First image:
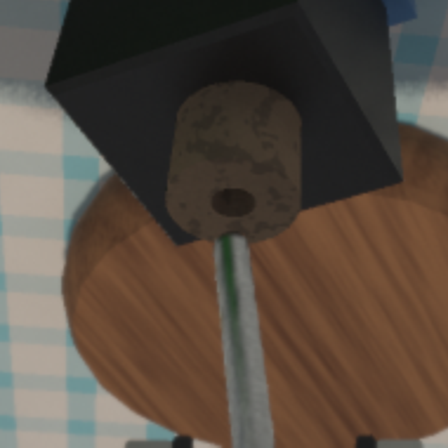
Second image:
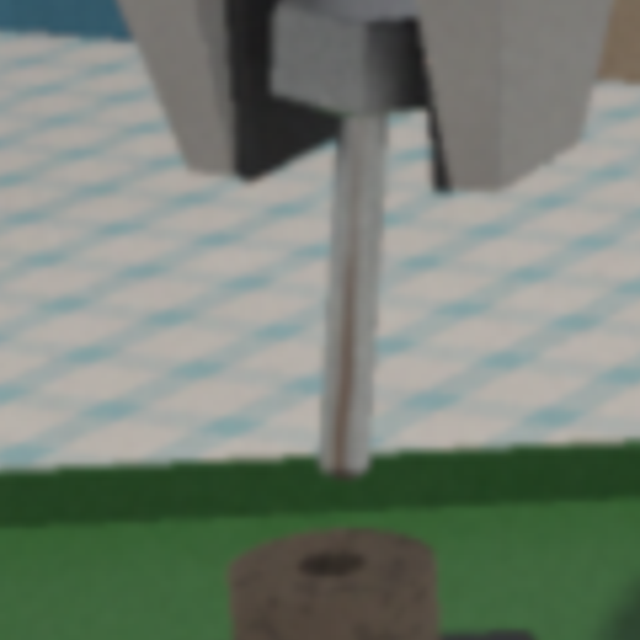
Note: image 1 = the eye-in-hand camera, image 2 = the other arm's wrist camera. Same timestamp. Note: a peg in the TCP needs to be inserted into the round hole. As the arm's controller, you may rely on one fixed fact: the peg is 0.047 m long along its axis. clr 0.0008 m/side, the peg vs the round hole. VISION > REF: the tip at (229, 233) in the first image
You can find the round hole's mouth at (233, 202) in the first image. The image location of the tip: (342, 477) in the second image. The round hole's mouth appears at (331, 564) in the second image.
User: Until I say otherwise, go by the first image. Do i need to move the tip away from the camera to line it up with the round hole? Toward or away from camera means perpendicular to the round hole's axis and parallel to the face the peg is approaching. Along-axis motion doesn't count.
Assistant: yes

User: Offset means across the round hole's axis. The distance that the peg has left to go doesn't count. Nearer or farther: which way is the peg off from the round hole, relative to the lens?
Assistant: Nearer

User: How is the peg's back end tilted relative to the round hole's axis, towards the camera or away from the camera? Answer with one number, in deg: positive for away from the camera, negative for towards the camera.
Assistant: 3

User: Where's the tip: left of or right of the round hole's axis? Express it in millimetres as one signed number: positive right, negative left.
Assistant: -0.2

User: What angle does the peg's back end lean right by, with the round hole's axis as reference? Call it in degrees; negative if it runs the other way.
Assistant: 10

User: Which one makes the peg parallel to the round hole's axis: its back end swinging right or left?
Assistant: left

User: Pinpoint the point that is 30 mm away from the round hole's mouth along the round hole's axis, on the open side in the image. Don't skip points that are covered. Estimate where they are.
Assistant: (217, 420)

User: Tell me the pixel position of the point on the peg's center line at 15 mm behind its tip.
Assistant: (242, 344)

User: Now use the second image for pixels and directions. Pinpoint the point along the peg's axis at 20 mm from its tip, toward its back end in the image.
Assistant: (354, 274)

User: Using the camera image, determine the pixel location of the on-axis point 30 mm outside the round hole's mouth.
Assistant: (309, 245)

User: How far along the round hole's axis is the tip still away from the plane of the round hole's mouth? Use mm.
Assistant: 7.3 mm

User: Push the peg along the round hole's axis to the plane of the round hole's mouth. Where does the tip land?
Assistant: (347, 552)

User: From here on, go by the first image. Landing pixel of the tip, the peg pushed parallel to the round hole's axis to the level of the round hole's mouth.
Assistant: (232, 188)
